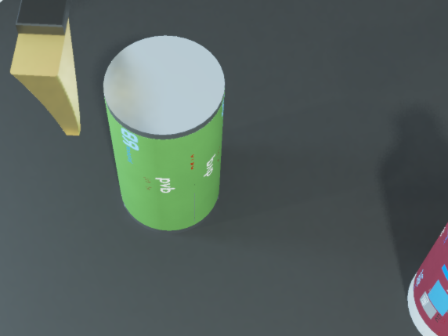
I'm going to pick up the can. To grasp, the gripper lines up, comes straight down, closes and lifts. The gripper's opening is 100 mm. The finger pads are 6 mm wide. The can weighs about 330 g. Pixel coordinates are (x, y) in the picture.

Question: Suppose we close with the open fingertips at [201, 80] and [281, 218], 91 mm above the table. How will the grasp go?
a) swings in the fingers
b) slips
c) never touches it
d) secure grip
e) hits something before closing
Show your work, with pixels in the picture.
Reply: Way in: a finger hits the can at [197, 48].
Answer: e
